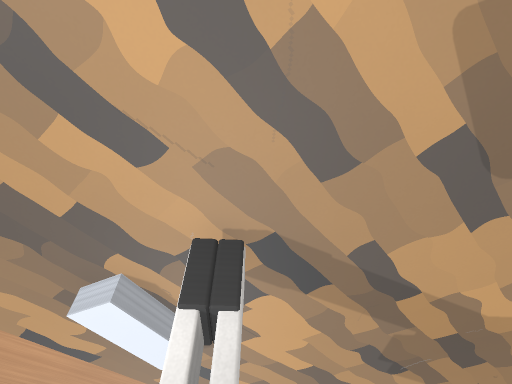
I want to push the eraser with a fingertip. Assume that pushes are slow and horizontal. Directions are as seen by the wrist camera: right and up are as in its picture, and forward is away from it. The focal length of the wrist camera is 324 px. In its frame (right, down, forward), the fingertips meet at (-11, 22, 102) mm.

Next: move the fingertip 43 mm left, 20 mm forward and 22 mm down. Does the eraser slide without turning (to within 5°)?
No.

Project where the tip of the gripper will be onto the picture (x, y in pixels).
(109, 307)

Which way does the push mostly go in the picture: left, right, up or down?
left
